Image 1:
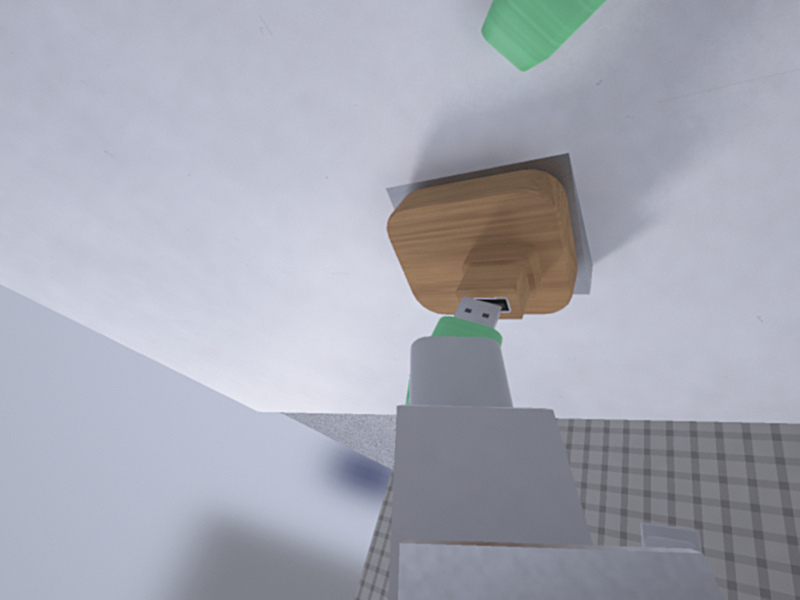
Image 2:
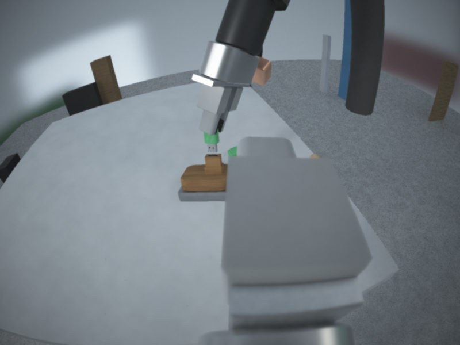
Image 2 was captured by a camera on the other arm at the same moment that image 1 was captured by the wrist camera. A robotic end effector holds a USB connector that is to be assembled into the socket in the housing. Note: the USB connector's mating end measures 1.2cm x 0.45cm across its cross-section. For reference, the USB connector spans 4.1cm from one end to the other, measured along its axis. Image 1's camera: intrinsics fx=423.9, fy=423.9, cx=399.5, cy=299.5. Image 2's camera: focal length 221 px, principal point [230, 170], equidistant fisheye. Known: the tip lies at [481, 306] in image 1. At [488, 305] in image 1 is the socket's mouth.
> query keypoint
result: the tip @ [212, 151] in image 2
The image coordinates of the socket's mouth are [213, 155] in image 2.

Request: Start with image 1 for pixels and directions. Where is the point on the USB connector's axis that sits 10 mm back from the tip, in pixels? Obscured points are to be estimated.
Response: [471, 328]
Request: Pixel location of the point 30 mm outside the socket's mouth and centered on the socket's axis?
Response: [459, 376]
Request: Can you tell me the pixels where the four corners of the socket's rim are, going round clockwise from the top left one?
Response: [467, 299], [506, 298], [509, 311], [471, 311]
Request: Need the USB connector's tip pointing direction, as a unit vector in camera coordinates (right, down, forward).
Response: [0.40, -0.63, 0.66]
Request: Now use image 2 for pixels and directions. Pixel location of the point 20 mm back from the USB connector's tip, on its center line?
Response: [211, 136]
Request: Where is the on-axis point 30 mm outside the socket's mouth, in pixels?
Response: [210, 132]
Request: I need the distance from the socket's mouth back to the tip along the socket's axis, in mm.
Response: 4 mm
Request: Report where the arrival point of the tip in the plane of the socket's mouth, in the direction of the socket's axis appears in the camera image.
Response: [213, 154]
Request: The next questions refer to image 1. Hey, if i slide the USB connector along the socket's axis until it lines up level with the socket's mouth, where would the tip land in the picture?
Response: [484, 297]
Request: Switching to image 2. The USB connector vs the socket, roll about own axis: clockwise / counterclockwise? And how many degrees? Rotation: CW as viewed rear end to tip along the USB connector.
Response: clockwise, 21.5°
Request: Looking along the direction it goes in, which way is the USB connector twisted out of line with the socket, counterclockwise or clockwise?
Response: It's twisted 21.5° clockwise out of line.
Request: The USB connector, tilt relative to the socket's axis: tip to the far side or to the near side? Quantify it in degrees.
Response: 0.0°
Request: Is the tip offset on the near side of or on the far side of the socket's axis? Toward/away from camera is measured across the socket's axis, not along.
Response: far side
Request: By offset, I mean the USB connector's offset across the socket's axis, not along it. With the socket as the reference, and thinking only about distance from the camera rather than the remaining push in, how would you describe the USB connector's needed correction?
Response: Closer to the camera
